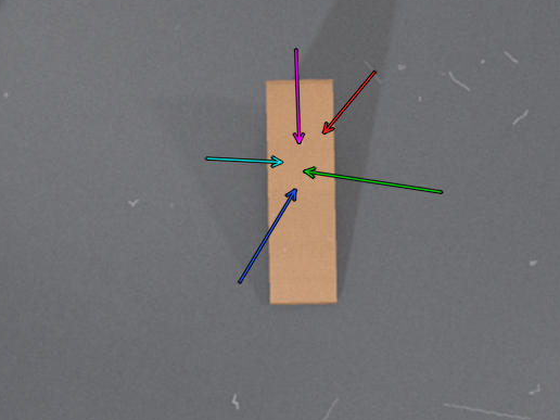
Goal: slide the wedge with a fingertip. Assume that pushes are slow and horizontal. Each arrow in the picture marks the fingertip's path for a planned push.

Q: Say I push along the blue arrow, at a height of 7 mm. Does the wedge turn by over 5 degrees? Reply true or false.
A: true
